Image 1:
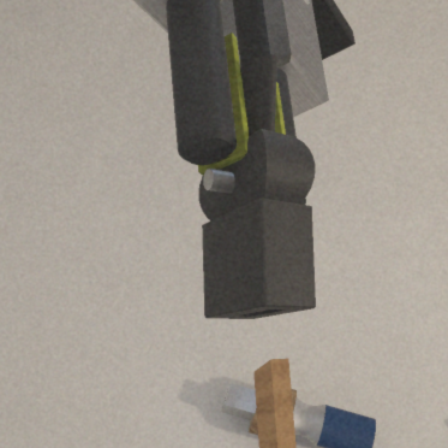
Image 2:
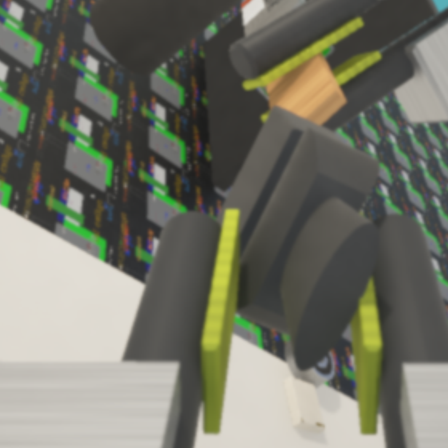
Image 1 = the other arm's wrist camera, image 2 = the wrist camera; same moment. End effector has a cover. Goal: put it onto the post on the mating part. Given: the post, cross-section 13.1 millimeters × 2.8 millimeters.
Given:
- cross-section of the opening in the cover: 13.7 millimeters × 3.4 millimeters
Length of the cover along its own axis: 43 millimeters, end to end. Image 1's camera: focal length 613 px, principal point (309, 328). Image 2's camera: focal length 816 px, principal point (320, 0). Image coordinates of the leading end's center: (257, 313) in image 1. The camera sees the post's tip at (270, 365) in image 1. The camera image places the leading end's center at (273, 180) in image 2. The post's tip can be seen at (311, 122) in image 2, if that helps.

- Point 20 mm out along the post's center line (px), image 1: (260, 245)
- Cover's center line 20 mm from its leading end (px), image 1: (253, 201)
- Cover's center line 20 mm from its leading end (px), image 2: (296, 222)
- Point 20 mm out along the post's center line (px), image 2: (326, 165)
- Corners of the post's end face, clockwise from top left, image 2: (276, 143), (335, 89), (346, 101), (288, 155)
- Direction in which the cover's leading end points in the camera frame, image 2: [-0.20, -0.05, 0.98]
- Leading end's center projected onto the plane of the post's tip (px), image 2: (270, 156)
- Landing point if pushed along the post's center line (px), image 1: (262, 373)
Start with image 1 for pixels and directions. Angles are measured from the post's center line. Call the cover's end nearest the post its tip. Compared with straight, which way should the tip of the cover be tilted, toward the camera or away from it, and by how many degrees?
Toward the camera, 7°
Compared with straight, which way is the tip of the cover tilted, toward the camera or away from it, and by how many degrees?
Away from the camera, 7°
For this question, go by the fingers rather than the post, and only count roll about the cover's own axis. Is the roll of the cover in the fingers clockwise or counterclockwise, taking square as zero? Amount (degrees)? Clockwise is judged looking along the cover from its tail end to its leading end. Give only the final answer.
26° clockwise
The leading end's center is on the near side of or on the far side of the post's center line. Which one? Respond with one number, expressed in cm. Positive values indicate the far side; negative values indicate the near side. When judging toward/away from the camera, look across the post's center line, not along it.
0.9
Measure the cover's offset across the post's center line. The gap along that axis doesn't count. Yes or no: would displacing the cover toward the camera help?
Yes
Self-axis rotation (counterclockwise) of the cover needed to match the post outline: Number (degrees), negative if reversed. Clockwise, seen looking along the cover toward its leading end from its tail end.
-20
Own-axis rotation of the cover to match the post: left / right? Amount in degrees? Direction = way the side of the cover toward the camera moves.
20° left
